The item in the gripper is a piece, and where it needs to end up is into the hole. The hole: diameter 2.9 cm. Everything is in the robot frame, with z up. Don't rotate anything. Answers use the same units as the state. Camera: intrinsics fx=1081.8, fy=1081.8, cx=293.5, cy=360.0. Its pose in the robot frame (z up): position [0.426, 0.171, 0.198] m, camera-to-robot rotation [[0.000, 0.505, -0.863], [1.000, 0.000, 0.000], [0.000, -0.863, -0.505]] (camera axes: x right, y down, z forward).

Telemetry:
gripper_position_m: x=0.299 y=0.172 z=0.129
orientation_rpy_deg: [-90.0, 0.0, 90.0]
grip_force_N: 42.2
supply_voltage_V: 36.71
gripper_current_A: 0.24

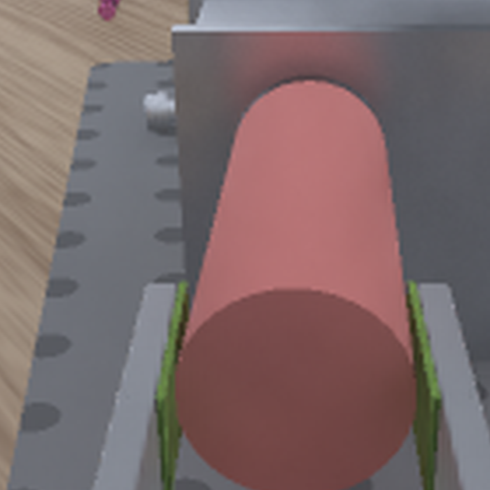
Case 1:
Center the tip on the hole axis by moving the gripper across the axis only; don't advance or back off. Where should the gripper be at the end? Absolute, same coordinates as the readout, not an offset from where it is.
x=0.299 y=0.172 z=0.128
